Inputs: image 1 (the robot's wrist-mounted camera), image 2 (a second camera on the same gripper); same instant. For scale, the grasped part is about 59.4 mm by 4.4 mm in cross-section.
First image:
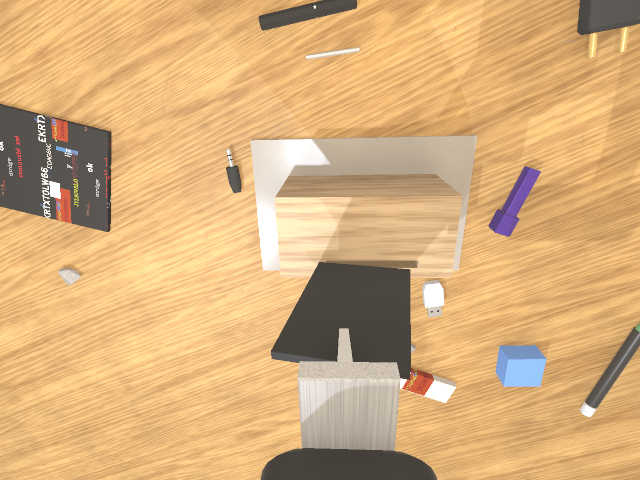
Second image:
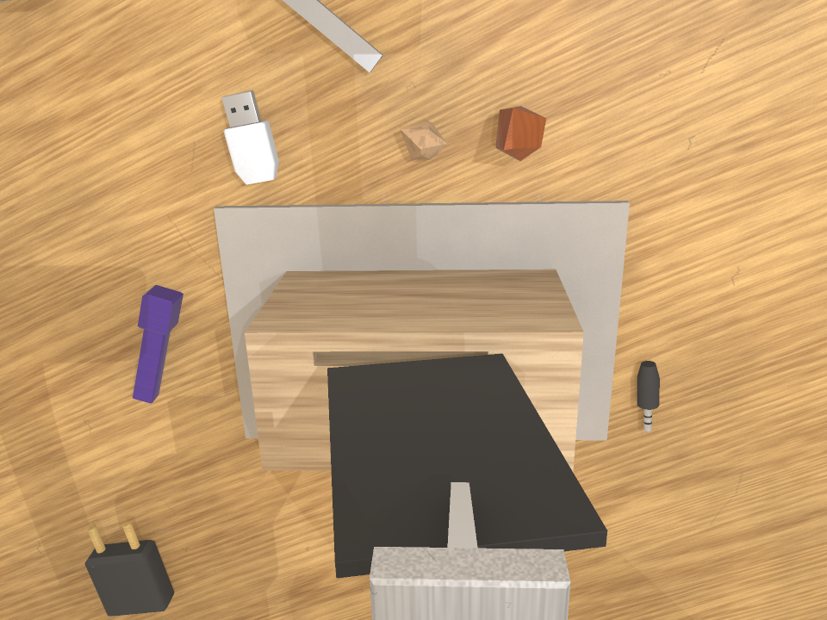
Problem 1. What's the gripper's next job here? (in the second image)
Tilt the grasped part's tail end 10 deg left, pivoting on its tip. Shift the grasped part 5.7 mm left and 0.9 mm to the far side. Then slide it straight in.
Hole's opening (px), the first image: (371, 264)
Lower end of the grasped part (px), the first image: (363, 268)
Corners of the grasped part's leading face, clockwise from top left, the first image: (319, 261), (410, 269), (410, 275), (319, 267)
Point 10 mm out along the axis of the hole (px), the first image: (373, 271)
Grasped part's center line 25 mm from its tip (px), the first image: (358, 287)
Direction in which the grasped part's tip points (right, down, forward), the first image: [0.23, -0.38, 0.90]
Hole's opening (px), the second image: (400, 359)
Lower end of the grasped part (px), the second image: (416, 366)
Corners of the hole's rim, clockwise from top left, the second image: (312, 352), (488, 352), (488, 366), (314, 366)
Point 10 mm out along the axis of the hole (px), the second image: (398, 372)
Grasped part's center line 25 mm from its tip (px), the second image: (427, 402)
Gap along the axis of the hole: 5.5 mm
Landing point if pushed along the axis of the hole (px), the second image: (417, 358)
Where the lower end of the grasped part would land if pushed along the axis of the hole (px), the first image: (363, 264)
